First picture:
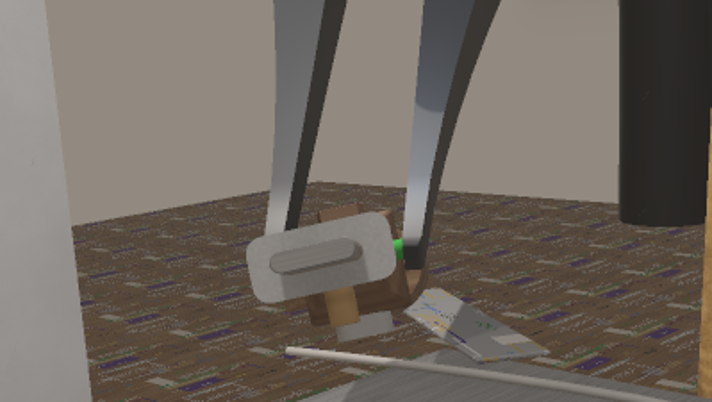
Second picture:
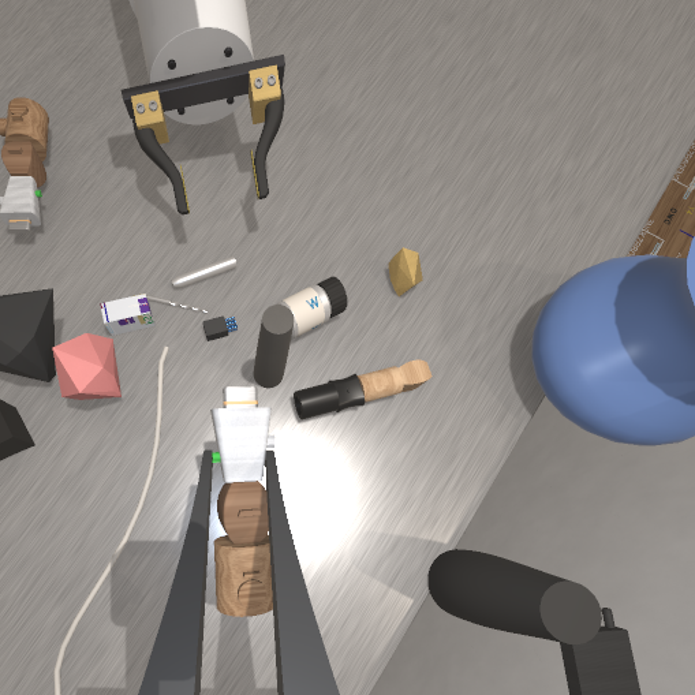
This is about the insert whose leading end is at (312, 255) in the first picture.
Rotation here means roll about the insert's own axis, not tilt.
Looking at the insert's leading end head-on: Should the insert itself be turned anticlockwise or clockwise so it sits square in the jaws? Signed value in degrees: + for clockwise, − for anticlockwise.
+11

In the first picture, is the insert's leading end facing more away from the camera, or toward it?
Toward
